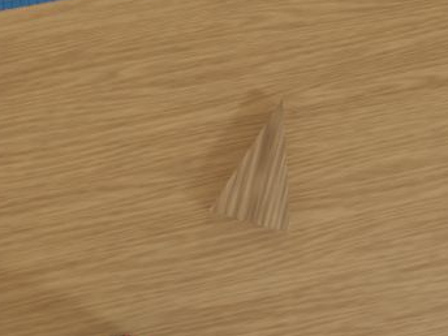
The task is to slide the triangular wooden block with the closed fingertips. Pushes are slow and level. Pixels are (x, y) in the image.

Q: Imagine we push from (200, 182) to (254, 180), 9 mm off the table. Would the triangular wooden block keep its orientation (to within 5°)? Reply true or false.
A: false
